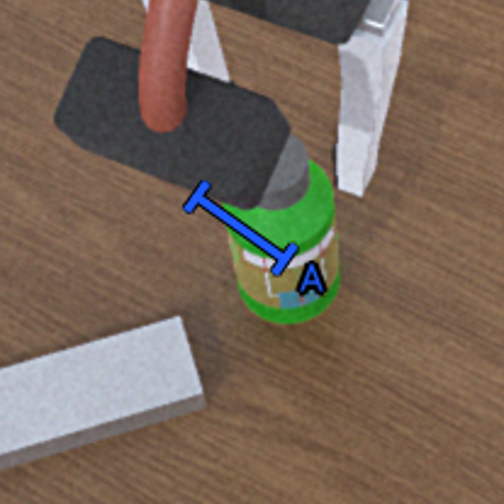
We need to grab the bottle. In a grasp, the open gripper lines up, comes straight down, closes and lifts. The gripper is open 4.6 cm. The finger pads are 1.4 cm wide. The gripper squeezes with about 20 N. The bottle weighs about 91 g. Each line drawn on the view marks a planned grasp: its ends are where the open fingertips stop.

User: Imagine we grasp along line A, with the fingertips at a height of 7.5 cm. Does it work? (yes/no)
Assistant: no
